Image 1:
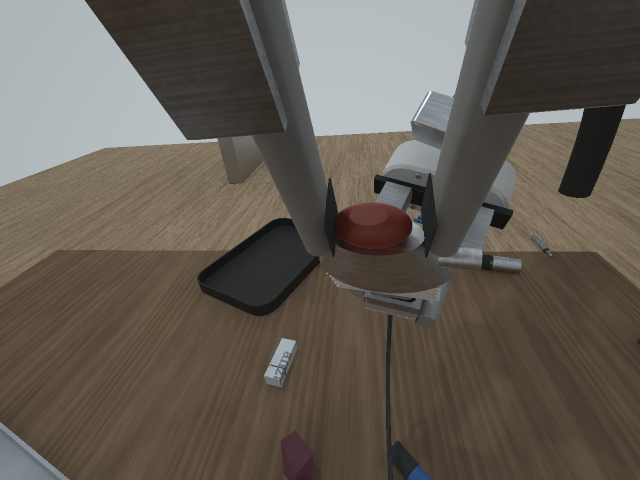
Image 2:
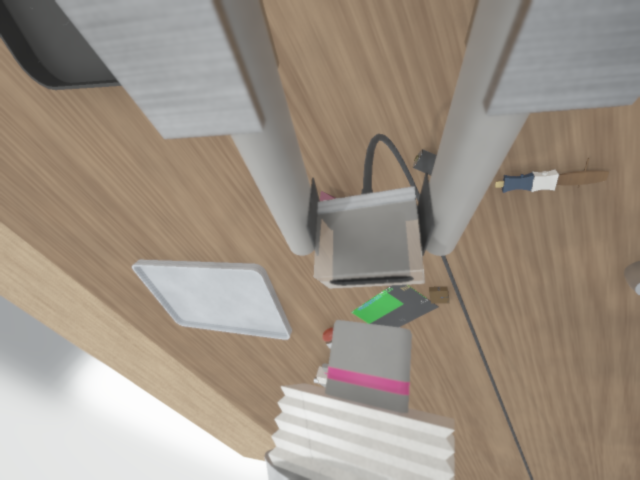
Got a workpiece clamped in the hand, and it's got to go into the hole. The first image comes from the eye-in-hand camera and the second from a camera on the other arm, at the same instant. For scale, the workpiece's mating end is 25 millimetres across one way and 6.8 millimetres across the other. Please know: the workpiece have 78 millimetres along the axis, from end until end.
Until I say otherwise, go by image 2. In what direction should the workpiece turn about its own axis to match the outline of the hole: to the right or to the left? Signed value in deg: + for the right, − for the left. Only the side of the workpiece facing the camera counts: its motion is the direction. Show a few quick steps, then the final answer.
Across its tip, its midline runs from (337, 320) to (409, 329)
Matched to the hole, that would run from (337, 320) to (409, 330)
So it's rolled about 2° to the left
Answer: 2

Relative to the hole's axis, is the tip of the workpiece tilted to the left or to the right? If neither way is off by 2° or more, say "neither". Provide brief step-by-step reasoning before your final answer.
Tip at (371, 325)
30 mm back along its center line: (361, 432)
If it were straight, that would be at (375, 435)
The difference has a component of 13.6 px to the left
At about 3.58 px/mm, that's 13.6 / 3.58 = 3.8 mm
Its back end leans asin(3.8 / 30) = 7° that way, so its tip points to the right
Answer: Right

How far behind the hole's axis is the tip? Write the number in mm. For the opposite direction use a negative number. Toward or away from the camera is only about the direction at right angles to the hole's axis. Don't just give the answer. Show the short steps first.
Image 2: tip at (371, 325), hole at (369, 280)
Image 1: tip at (391, 291), hole at (393, 291)
Let g be the gap along the axis, d the offset away from image 2's camera, and s the offset to the right in image 2
s ≈ 0.1 mm
In image 2 it looks 14.0 mm out along the axis: 0.97 g + 0.25 d = 14.0
In image 1 it looks -0.5 mm out along the axis: 0.3 g - 0.93 d - 0.22 s = -0.5
Solving: g = 13.2 mm, d = 4.8 mm
Answer: 4.8

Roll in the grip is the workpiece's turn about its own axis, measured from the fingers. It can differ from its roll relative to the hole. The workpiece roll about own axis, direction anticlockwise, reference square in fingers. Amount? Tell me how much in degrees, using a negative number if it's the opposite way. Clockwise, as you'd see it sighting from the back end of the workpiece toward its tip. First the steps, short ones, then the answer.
Across its tip, its midline runs from (337, 320) to (409, 329)
Square in the fingers, that would run from (339, 321) to (408, 329)
So it's rolled about 9° clockwise
Answer: -9
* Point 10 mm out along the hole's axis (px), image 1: (394, 285)
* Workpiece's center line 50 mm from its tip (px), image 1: (379, 252)
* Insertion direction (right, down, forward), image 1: [0.18, 0.46, 0.87]
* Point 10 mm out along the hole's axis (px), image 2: (370, 312)
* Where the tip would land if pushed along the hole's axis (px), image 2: (370, 284)
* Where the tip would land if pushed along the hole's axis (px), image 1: (390, 298)

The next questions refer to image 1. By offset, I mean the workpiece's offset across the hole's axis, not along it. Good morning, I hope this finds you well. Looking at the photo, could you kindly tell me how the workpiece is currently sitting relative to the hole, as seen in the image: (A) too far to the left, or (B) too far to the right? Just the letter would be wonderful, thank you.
A

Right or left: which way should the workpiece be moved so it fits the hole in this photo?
right

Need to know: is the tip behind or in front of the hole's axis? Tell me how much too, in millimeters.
In front, 4.7 mm

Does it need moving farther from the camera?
Yes.
